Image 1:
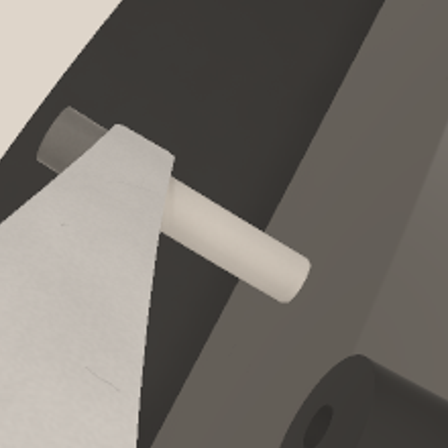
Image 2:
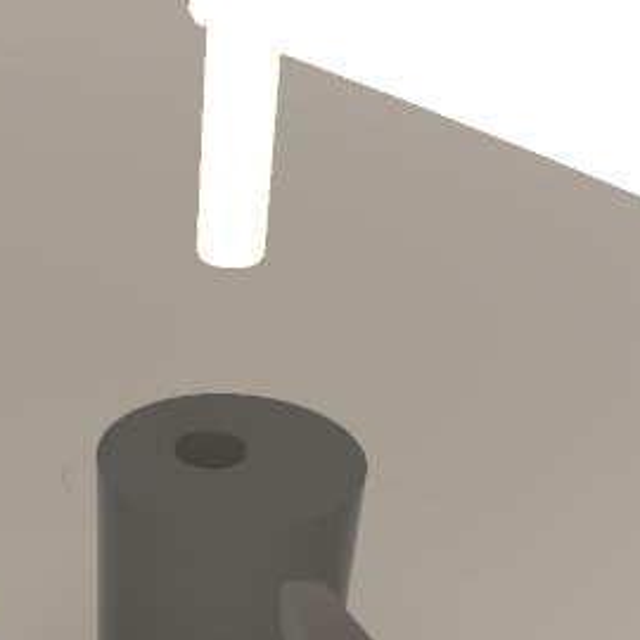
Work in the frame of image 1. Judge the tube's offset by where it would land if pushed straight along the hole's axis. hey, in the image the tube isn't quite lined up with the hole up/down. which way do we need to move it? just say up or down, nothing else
down
